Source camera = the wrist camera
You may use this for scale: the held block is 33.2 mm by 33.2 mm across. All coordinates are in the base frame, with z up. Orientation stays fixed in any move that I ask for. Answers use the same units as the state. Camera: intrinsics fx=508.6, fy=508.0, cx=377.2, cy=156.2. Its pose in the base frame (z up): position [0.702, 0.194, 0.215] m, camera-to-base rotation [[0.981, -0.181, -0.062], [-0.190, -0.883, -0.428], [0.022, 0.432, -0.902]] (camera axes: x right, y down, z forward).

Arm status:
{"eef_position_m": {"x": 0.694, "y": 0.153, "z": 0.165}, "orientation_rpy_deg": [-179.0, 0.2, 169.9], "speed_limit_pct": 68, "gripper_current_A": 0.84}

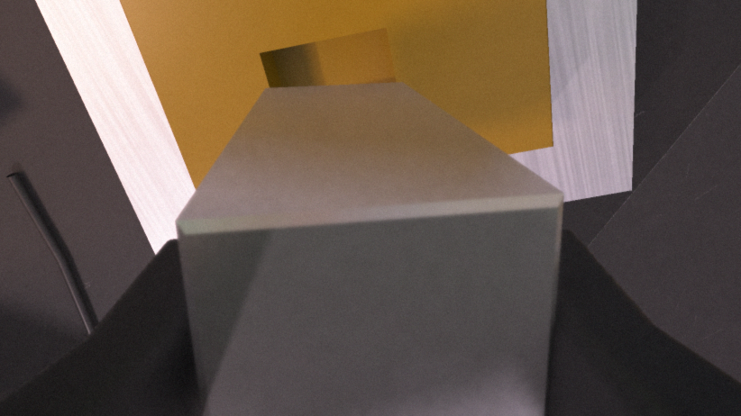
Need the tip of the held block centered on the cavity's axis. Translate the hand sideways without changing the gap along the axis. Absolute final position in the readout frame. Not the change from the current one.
{"x": 0.692, "y": 0.153, "z": 0.165}
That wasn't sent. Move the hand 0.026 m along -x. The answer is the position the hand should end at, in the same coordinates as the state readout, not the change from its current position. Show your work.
Now at {"x": 0.694, "y": 0.153, "z": 0.165}
Move by {"x": -0.026, "y": 0.000, "z": 0.000}
x: 0.694 - 0.026 = 0.668
y: 0.153 + 0.000 = 0.153
z: 0.165 + 0.000 = 0.165
=> {"x": 0.668, "y": 0.153, "z": 0.165}
